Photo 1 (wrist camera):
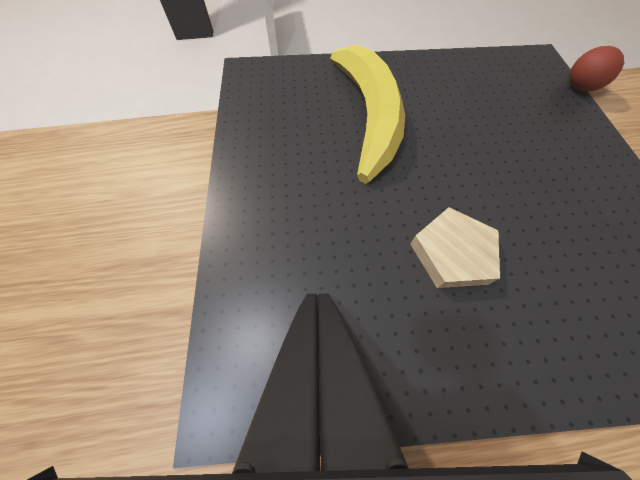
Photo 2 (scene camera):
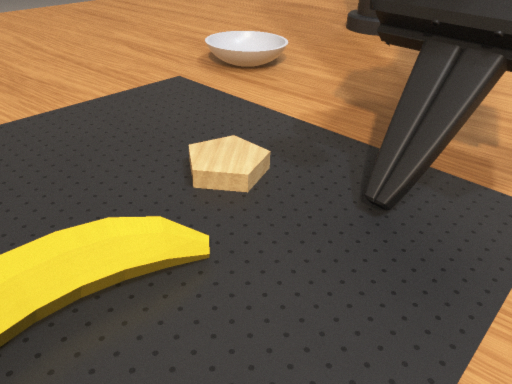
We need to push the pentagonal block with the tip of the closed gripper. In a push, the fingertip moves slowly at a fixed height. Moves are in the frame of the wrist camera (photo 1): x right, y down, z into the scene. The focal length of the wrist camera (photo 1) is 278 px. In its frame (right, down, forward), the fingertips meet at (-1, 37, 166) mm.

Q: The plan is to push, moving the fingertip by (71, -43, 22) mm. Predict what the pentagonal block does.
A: It slides, and turns clockwise by about 20° (seen from above).
